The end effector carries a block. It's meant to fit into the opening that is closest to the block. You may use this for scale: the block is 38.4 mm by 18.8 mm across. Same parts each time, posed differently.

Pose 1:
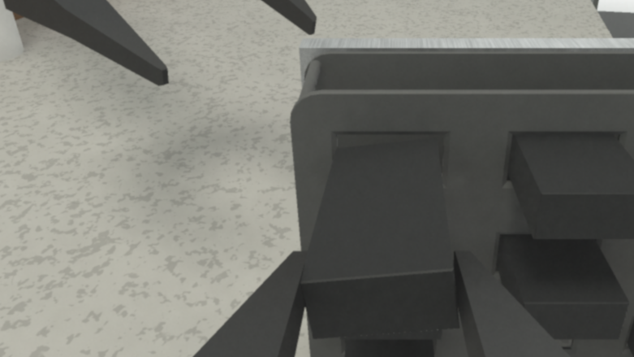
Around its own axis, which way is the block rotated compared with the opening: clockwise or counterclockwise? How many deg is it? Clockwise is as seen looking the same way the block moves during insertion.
Counterclockwise, 8°

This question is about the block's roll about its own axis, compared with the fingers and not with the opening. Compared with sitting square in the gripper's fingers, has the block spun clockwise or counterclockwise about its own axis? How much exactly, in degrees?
Counterclockwise, 8°

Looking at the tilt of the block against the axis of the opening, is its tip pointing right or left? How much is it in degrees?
Right, 2°
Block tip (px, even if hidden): (389, 164)
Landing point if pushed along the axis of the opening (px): (389, 161)

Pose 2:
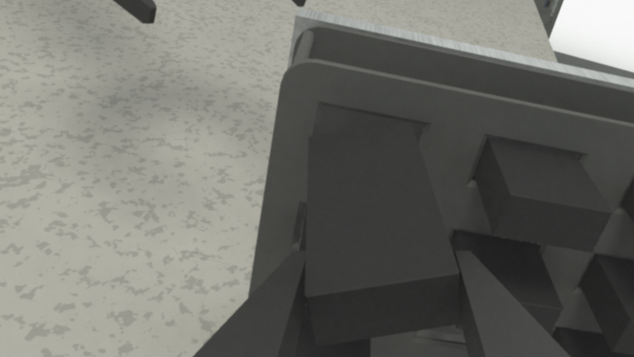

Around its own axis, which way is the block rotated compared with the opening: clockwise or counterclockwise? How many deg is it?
Counterclockwise, 19°

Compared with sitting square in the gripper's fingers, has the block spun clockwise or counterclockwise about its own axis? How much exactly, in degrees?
Counterclockwise, 6°

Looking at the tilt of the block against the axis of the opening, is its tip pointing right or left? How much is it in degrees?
Left, 5°
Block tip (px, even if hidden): (363, 149)
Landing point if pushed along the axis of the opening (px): (363, 135)

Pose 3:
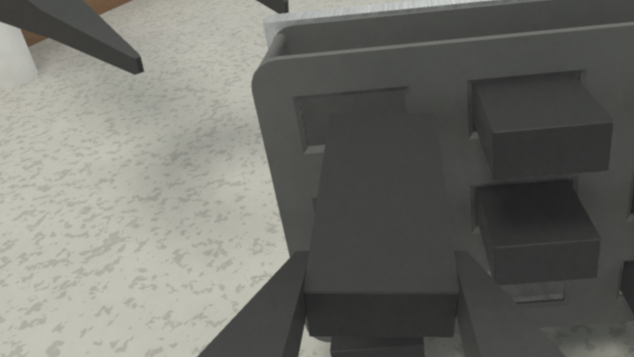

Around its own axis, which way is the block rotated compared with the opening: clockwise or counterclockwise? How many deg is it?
Clockwise, 6°

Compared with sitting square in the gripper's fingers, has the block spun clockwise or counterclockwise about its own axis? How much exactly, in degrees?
0°
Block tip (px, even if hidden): (382, 133)
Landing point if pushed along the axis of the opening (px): (382, 119)

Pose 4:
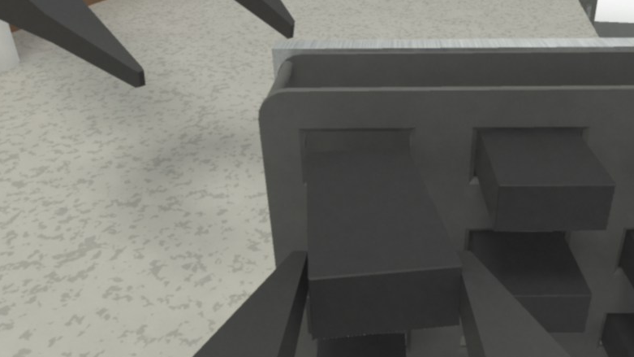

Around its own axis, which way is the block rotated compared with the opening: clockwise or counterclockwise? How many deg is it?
0°

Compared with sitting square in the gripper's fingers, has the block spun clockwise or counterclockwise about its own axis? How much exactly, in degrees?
0°

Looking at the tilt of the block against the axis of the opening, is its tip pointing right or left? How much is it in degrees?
Left, 7°
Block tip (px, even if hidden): (357, 171)
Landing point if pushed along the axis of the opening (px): (358, 163)

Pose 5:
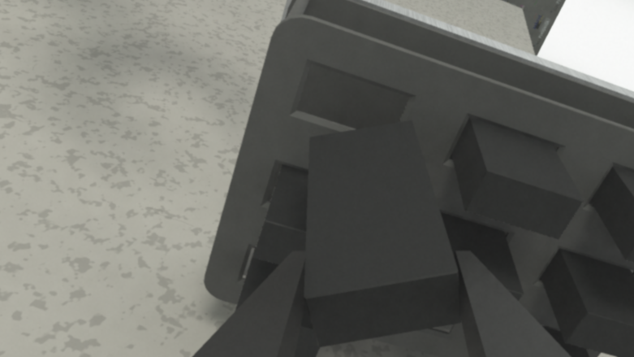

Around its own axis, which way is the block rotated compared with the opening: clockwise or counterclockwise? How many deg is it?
Counterclockwise, 28°

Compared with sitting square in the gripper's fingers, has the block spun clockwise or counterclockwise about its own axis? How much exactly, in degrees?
Counterclockwise, 8°

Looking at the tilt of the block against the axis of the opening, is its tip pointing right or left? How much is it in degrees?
Left, 6°
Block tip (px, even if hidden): (364, 149)
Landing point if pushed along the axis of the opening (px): (365, 128)

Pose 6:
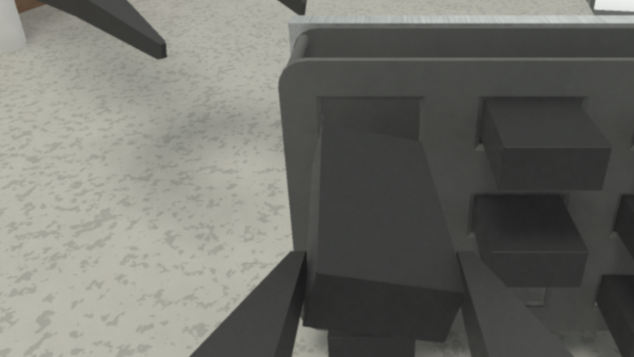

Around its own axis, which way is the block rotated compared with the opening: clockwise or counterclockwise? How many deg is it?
Clockwise, 14°

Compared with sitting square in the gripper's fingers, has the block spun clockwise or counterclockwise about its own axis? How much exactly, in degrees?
Clockwise, 14°

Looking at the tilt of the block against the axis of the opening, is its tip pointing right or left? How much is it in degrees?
Left, 5°
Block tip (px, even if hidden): (366, 153)
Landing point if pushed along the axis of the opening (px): (368, 124)

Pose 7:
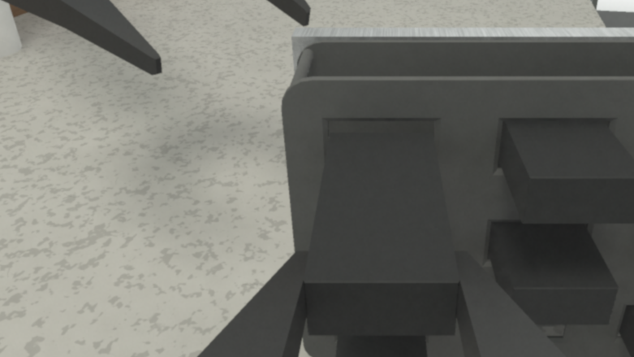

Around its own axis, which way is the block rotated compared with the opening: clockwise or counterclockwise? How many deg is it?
0°

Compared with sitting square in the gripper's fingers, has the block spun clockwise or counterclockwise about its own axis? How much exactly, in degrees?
0°

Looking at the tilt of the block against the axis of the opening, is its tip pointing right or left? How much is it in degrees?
0°
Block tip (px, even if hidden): (381, 153)
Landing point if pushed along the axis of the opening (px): (381, 147)

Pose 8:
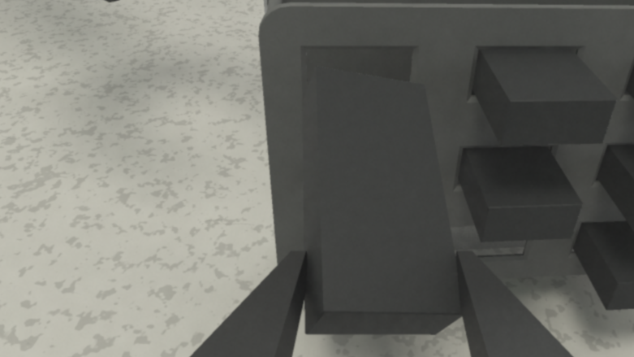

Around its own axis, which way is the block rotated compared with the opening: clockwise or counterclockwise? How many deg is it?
Clockwise, 15°

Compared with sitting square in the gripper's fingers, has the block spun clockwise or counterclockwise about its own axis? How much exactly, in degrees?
Clockwise, 20°
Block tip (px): (362, 92)
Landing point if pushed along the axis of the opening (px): (358, 60)
